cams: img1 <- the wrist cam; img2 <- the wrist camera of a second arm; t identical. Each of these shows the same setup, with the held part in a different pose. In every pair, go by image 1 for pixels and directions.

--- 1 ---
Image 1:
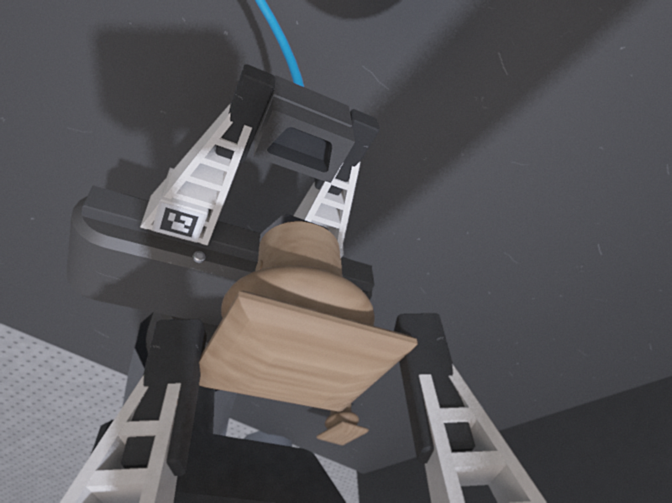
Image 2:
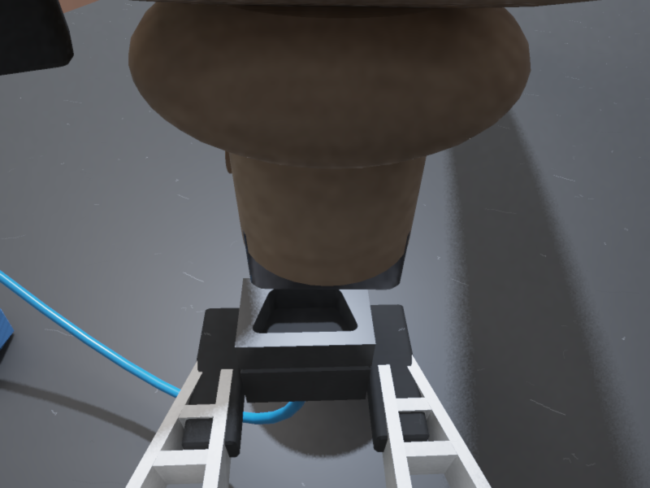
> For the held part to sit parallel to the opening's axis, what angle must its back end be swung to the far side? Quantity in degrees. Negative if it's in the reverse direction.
0
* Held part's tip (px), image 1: [299, 233]

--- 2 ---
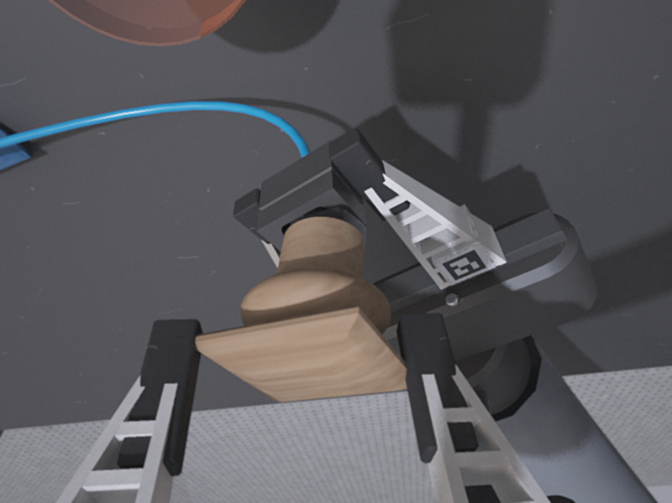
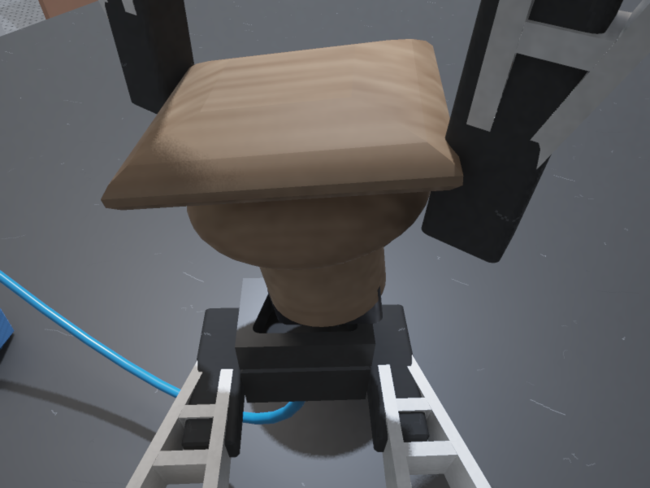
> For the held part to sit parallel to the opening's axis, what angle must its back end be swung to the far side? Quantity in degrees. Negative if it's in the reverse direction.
-5
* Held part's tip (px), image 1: [326, 224]

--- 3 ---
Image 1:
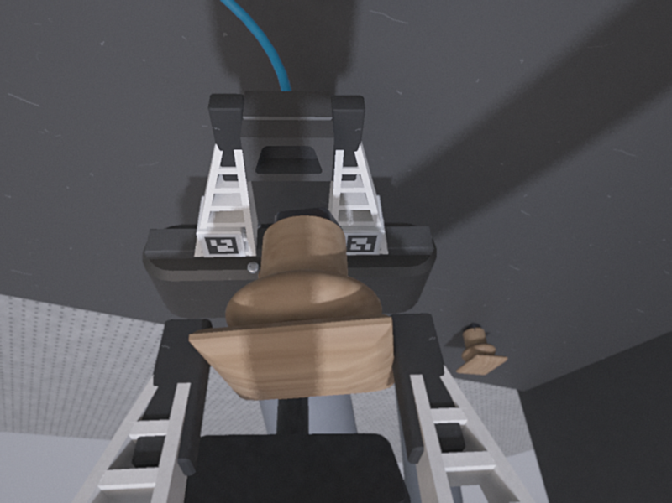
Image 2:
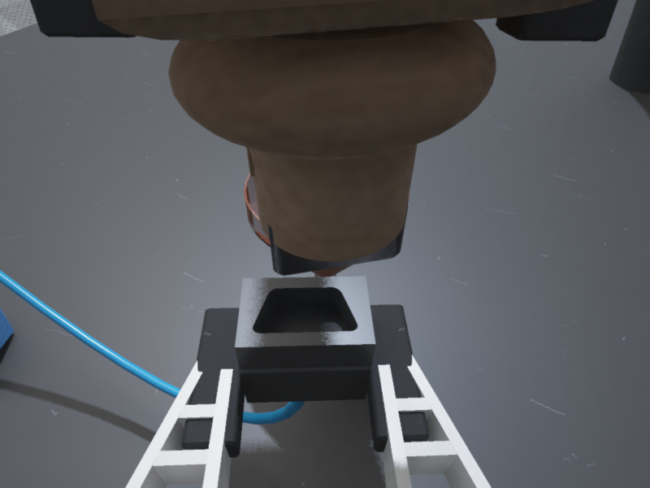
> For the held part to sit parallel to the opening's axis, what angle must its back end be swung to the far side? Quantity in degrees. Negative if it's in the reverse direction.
0
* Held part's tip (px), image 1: [304, 221]
